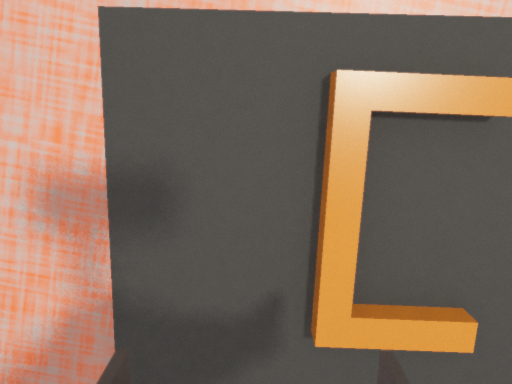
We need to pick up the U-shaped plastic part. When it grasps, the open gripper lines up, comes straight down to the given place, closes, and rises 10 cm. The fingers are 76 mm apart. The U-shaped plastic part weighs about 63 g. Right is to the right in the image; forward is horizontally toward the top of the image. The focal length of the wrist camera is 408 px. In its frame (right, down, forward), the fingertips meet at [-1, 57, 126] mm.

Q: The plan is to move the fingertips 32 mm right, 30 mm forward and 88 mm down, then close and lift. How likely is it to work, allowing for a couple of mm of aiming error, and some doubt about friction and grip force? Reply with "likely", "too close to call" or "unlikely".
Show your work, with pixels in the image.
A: Open fingertips: [242, 212] and [392, 214]
Their height above the table: 5 mm
Way in: clear.
The fingers overlap it by 10 mm from their tips.
Width at the pads: 16 mm
Once gripped, the pads press on it head-on.
Weight: about 63 g
Center of mass: [379, 216], 20 mm horizontally from the middle of where it's gripped
The pads can hold that.
Answer: likely
